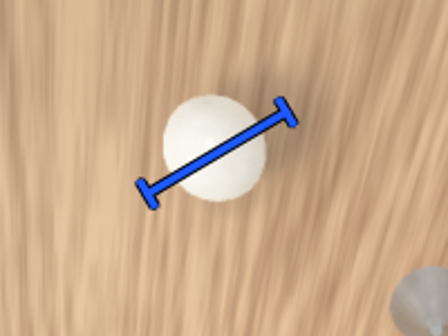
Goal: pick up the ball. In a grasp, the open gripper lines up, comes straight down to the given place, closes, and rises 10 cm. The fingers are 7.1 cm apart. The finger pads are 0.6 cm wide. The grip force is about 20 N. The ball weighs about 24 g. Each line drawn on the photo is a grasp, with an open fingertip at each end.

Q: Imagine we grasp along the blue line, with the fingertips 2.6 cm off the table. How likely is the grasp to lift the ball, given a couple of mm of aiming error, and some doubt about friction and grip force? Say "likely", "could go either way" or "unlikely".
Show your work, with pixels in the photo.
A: Open fingertips: [147, 193] and [286, 112]
Way in: clear.
The fingers overlap it by 1.7 cm from their tips.
Width at the pads: 4.0 cm
Once gripped, the pads press on it about 10° from head-on.
Weight: about 24 g
Center of mass: [215, 149], 0.1 cm horizontally from the middle of where it's gripped
The pads can hold that.
Answer: likely
